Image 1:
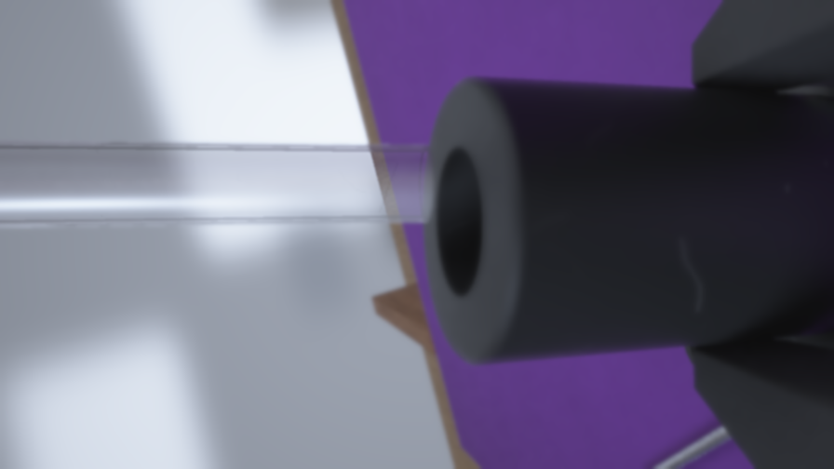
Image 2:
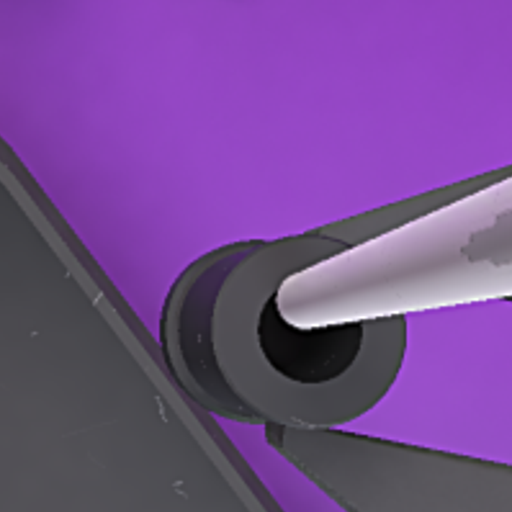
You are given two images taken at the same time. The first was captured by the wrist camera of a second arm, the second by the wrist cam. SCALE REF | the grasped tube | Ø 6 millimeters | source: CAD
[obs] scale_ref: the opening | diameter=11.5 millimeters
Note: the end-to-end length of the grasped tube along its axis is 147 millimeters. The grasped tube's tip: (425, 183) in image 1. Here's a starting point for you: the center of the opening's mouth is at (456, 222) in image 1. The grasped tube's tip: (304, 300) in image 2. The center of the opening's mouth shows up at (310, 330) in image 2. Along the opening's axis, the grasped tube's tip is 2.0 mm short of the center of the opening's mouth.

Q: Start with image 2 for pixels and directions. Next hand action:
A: Swing the grasped tube's tail end 4 degrees to the right, pivoting on its tip. Shift the grasped tube 0.0033 m toward the bottom of the picture. Then slide it straight in.
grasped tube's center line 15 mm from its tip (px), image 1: (225, 184)
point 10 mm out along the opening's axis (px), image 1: (324, 224)
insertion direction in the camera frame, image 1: [0.97, -0.02, 0.24]
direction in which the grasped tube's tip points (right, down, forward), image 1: [0.99, -0.02, 0.17]
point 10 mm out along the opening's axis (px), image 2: (330, 330)
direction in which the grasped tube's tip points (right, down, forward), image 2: [0.09, 0.12, 0.99]
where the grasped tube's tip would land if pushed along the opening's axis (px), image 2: (301, 300)
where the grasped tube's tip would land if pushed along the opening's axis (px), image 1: (449, 183)
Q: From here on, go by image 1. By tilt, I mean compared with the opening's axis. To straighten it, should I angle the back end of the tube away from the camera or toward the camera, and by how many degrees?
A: Toward the camera, 4 degrees
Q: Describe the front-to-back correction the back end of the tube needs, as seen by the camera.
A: Leaning toward the camera
